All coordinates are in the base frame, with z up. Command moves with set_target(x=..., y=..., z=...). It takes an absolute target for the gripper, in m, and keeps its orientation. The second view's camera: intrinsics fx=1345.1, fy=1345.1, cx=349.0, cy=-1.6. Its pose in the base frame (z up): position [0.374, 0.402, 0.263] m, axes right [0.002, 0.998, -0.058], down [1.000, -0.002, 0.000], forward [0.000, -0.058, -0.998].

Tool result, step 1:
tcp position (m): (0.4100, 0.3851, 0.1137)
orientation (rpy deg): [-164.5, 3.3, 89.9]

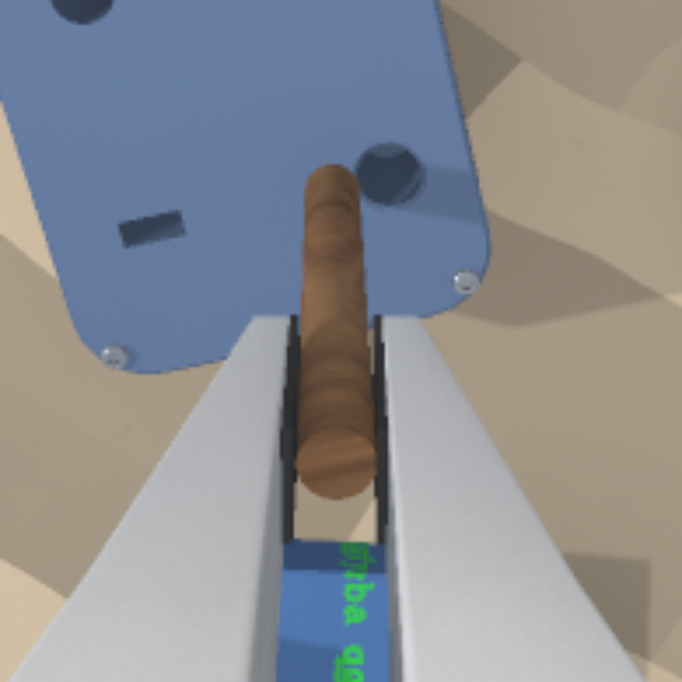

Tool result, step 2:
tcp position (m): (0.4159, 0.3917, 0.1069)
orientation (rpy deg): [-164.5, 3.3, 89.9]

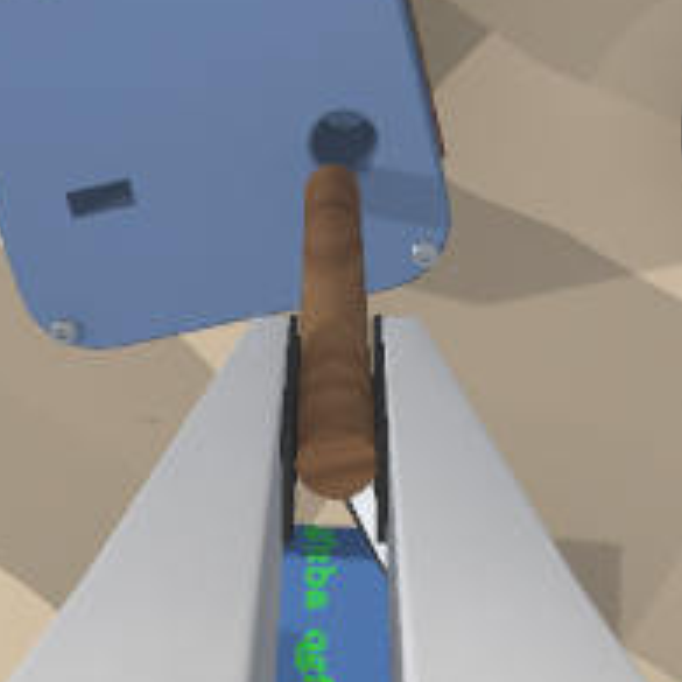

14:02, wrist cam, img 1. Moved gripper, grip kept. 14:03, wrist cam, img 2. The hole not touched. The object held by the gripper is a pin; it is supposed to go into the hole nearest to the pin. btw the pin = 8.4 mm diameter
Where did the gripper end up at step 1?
(0.4100, 0.3851, 0.1137)

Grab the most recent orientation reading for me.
[-164.5, 3.3, 89.9]
